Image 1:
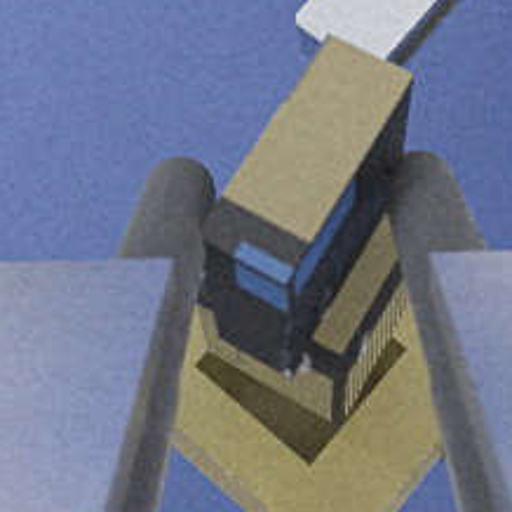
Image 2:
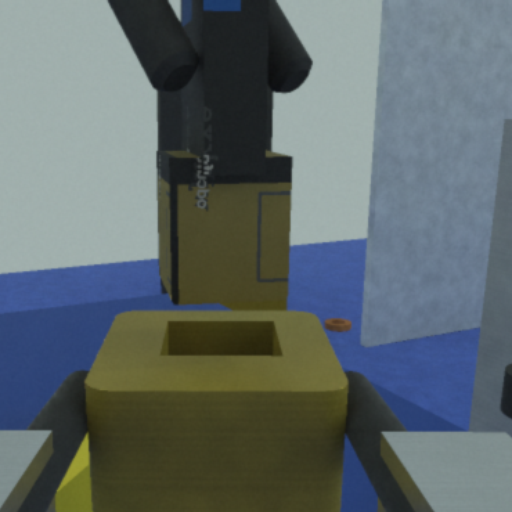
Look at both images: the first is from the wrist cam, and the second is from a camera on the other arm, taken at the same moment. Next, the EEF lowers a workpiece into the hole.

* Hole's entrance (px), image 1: (300, 357)
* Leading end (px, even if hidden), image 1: (310, 326)
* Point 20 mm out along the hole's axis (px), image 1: (299, 317)
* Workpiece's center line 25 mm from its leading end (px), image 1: (309, 268)
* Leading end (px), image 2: (219, 289)
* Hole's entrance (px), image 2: (221, 337)
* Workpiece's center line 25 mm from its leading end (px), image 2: (220, 168)
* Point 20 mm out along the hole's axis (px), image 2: (221, 246)
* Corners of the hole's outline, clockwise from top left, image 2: (167, 320), (273, 321), (282, 356), (159, 355)
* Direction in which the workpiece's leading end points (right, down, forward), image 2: [0.00, 0.96, 0.30]
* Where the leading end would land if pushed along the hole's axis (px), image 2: (219, 340)
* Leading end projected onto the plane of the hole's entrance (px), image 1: (311, 348)
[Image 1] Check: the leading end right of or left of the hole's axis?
Right
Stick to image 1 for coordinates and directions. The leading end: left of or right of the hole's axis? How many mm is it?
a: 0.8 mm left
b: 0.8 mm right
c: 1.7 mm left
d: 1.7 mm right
d
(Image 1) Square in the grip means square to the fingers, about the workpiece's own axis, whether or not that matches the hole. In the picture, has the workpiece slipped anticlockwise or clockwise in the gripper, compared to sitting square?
clockwise
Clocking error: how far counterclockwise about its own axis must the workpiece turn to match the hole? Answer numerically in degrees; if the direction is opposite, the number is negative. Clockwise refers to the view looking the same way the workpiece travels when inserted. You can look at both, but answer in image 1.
-10
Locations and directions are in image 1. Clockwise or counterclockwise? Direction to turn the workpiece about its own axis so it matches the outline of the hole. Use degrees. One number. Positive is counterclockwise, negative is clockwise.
-10
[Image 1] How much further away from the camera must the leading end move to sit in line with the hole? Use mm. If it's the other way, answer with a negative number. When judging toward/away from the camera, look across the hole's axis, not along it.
-1.5
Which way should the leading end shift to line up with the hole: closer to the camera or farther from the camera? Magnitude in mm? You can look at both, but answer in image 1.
1.5 mm closer
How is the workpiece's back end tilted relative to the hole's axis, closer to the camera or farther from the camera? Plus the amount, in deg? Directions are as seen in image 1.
0°
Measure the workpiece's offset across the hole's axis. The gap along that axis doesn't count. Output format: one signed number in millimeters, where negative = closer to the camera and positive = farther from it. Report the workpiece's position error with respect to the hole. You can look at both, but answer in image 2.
-2.3
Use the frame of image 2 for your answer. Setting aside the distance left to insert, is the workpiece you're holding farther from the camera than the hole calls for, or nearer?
Nearer
